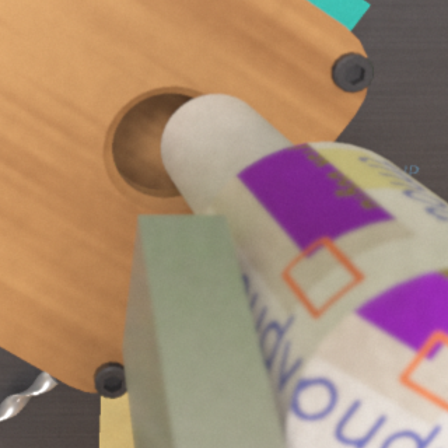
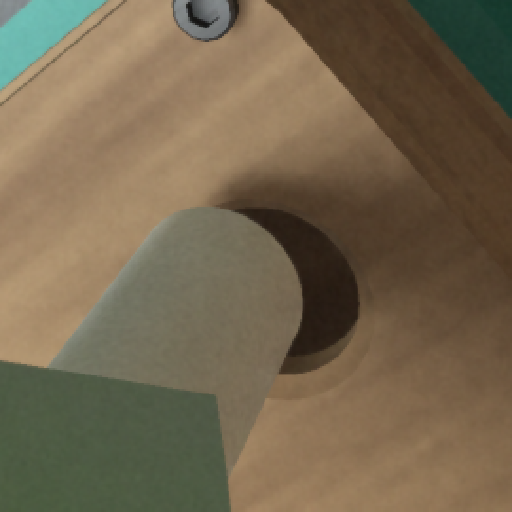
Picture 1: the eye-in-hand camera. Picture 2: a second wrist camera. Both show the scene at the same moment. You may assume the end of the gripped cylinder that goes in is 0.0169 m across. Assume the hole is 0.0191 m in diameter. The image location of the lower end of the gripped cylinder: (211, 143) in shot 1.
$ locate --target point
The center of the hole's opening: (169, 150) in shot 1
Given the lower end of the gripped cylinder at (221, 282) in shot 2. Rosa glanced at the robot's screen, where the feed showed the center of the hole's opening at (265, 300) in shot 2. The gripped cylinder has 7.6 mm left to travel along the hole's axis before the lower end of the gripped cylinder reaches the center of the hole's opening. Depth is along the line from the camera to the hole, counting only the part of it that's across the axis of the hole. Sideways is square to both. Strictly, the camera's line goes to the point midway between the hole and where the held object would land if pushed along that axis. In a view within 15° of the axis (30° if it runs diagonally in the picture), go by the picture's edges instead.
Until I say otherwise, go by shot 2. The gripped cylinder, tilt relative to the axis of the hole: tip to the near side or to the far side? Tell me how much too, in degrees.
far side, 2°
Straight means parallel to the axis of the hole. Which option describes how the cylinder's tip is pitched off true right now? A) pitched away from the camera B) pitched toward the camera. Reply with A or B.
A
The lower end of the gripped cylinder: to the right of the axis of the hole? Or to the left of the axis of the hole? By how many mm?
left, 4.7 mm
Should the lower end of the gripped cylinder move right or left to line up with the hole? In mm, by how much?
right, 4.7 mm
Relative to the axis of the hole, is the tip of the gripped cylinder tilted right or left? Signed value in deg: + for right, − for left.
3
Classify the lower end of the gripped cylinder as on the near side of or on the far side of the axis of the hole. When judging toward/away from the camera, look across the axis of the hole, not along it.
near side
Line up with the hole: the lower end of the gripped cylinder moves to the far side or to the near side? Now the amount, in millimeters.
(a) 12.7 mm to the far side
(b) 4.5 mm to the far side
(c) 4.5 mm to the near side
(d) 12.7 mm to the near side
b
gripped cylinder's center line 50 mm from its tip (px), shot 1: (334, 285)
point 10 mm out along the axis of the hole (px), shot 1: (181, 173)
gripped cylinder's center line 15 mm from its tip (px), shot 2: (173, 363)
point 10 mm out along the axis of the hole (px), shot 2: (243, 355)
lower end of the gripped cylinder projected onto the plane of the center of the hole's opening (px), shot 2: (239, 244)
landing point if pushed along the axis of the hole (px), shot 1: (200, 126)
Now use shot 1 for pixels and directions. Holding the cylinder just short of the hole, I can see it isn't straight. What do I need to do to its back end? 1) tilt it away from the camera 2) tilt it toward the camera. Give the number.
1
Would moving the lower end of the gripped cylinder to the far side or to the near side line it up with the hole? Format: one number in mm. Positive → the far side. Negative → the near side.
1.0
